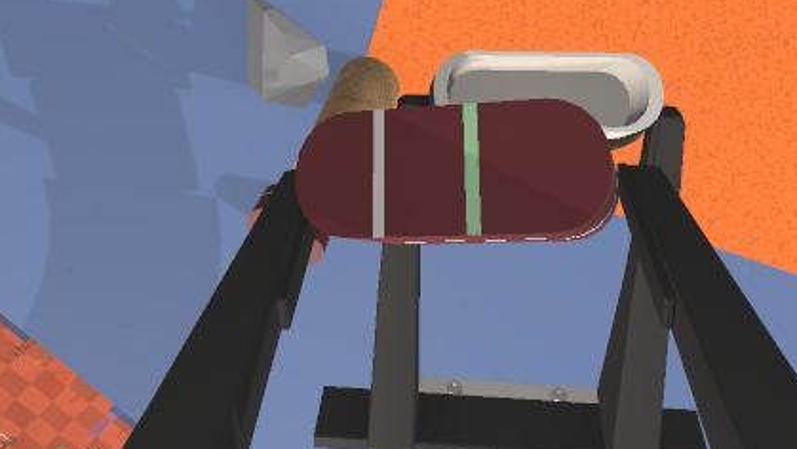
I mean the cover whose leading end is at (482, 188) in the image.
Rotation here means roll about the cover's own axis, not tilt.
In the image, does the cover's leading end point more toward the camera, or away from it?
Away
